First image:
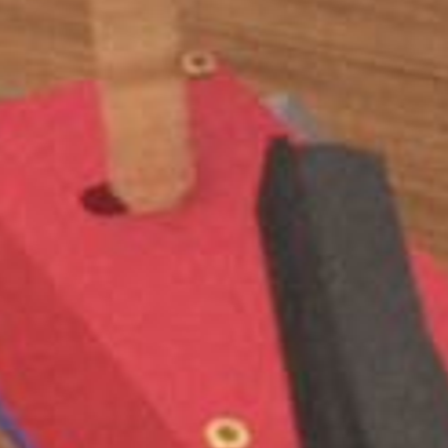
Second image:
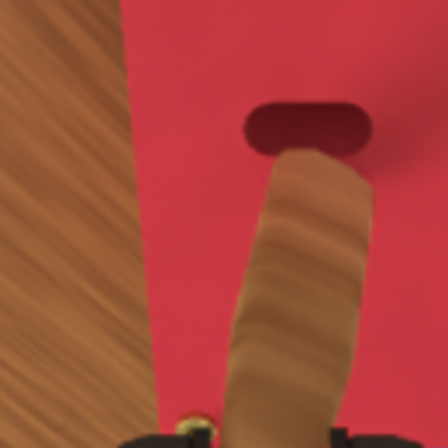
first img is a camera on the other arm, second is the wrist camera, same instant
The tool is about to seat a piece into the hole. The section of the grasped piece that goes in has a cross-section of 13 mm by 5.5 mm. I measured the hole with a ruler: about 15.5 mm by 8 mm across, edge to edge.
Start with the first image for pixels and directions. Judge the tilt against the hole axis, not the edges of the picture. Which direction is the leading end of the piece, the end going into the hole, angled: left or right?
right
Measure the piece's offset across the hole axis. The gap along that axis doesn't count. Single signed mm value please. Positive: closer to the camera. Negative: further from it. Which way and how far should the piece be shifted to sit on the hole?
-2.6
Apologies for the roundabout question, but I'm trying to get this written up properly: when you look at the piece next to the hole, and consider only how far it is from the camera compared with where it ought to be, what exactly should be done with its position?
Move it farther from the camera
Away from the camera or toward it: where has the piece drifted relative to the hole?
Toward it
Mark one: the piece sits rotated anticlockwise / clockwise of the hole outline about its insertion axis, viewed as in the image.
clockwise
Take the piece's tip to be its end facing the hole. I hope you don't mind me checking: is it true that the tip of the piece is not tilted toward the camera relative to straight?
No
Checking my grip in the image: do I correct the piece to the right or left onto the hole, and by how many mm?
Left, 5.0 mm
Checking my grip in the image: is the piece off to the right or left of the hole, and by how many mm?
Right, 5.0 mm
